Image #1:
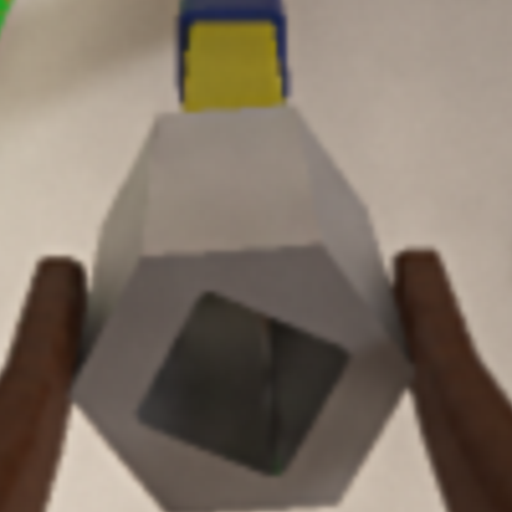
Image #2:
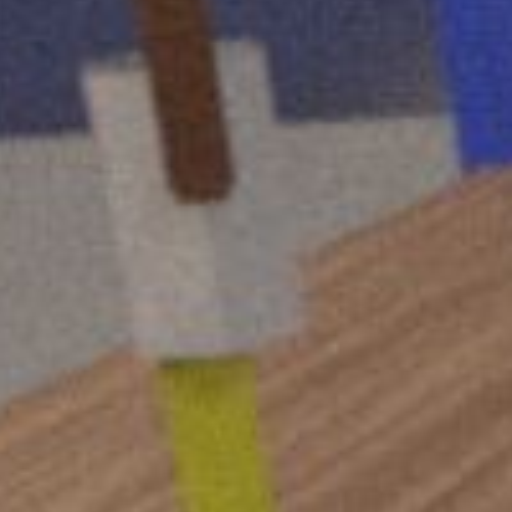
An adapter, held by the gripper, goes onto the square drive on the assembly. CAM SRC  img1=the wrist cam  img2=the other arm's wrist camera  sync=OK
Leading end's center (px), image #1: (233, 217)
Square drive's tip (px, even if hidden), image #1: (236, 237)
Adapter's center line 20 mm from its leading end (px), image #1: (239, 320)
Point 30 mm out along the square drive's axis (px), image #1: (240, 408)
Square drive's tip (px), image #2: (200, 352)
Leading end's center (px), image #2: (218, 336)
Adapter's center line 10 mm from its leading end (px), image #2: (202, 245)
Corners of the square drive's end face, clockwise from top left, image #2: (154, 349), (241, 335), (247, 354), (157, 369)
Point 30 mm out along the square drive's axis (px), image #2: (152, 73)
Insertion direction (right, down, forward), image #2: [0.11, 0.95, 0.30]
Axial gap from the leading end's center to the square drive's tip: 1.4 mm
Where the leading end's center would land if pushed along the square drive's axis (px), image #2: (220, 348)
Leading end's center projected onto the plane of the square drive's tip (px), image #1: (233, 211)
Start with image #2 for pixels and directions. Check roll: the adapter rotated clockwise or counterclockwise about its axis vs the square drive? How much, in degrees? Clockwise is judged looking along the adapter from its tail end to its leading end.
27° clockwise
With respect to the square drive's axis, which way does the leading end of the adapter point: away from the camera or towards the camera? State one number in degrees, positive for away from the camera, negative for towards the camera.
1
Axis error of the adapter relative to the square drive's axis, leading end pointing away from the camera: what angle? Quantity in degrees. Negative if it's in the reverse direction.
1
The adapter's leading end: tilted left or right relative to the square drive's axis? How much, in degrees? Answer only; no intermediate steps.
0°
